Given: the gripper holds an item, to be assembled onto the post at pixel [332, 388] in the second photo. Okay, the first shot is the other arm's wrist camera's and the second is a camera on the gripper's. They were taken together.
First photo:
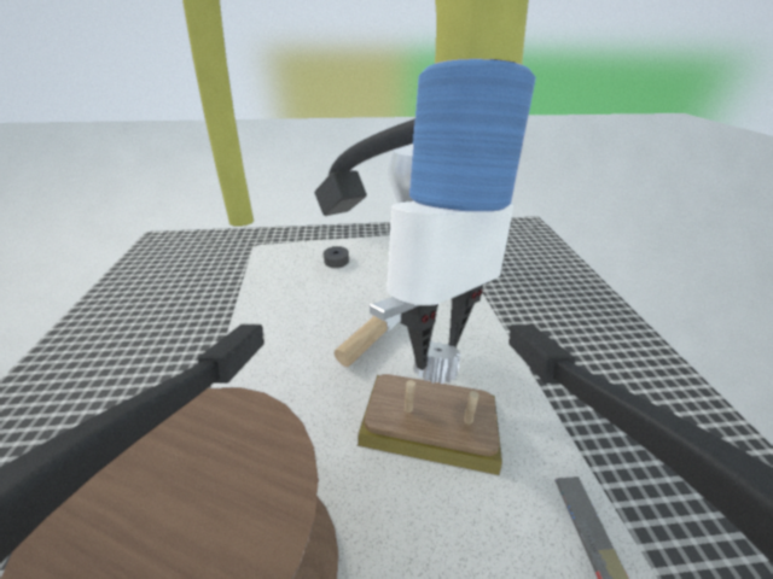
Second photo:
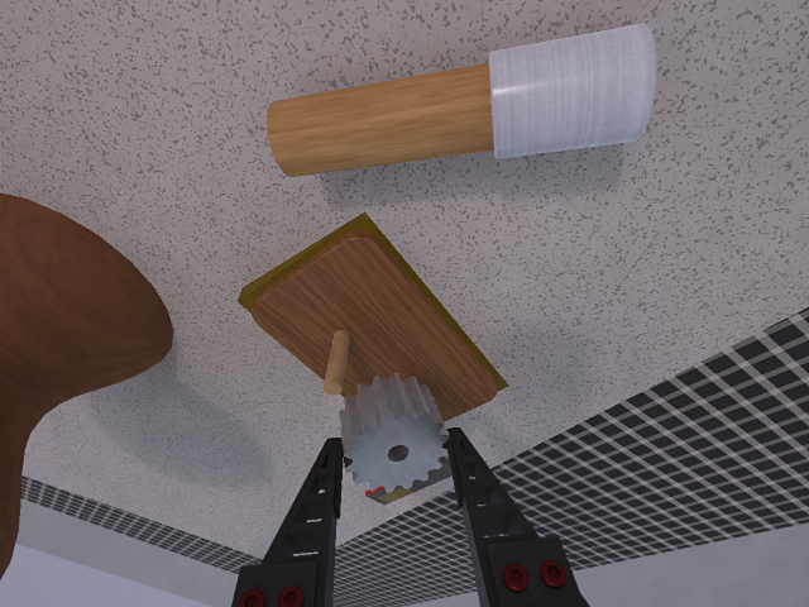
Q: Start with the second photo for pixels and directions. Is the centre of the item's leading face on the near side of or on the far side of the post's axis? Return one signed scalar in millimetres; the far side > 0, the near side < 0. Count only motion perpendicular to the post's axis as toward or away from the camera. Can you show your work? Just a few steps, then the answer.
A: The second photo: leading end at (387, 412), post at (332, 388)
The first photo: leading end at (435, 372), post at (411, 383)
Let g be the gap along the axis, d the offset away from the second photo's camera, and s the offset to the right in the second photo
s ≈ 18.9 mm
In the second photo it looks 5.1 mm out along the axis: 0.74 g + 0.67 d - 0.06 s = 5.1
In the first photo it looks 9.9 mm out along the axis: 0.72 g - 0.51 d + 0.47 s = 9.9
Solving: g = 4.5 mm, d = 4.3 mm
Answer: 4.3
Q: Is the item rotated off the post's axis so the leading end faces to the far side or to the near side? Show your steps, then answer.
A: Leading end at (387, 412)
10 mm back along its center line: (393, 434)
If it were straight, that would be at (386, 438)
The difference has a component of 3.7 px to the near side
At about 2.02 px/mm, that's 3.7 / 2.02 = 1.8 mm
Its back end leans asin(1.8 / 10) = 10° that way, so its leading end points to the far side
Answer: far side
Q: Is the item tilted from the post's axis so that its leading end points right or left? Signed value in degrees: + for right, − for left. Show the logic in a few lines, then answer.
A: Leading end at (387, 412)
10 mm back along its center line: (393, 434)
If it were straight, that would be at (386, 438)
The difference has a component of 6.1 px right
At about 3.18 px/mm, that's 6.1 / 3.18 = 1.9 mm
Its back end leans asin(1.9 / 10) = 11° that way, so its leading end points left
Answer: -11
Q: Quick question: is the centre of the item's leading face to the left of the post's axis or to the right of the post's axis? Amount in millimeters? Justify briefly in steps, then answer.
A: Leading end at (387, 412), post at (332, 388)
Gap along the axis ≈ 4.4 mm
Pushed straight on, it lands at (387, 402)
Its miss has a component of 56.2 px right
Scale that way ≈ 2.98 px/mm
Offset = 56.2 / 2.98 = 18.9 mm
Answer: right, 18.9 mm
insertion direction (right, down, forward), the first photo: [-0.04, 0.88, 0.48]
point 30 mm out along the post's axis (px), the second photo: (318, 470)
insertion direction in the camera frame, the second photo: [0.00, -0.59, 0.81]
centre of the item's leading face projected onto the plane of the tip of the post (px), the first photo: (434, 376)
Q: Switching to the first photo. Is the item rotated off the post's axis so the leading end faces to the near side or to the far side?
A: near side
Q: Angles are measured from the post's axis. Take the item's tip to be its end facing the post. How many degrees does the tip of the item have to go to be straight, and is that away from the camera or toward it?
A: 15°, away from the camera
